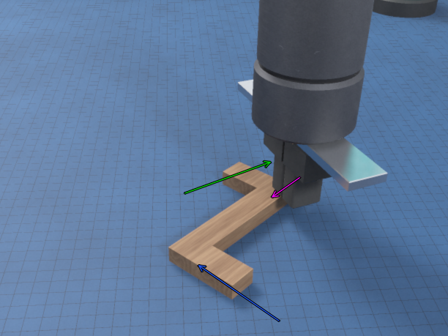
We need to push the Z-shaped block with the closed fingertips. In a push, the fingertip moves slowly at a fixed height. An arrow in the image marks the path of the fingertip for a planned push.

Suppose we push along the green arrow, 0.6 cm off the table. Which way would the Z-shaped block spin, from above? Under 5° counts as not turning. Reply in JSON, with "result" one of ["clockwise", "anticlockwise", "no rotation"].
{"result": "clockwise"}
